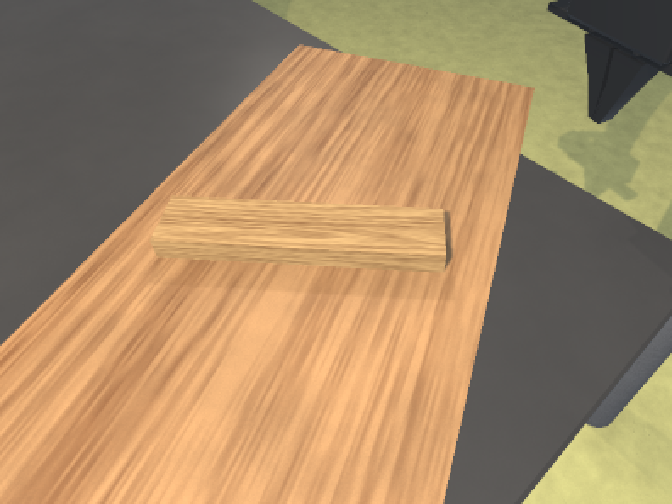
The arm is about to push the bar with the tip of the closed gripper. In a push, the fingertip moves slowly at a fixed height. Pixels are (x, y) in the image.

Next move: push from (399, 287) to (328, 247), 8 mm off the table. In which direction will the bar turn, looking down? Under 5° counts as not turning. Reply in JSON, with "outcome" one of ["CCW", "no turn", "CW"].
{"outcome": "CCW"}
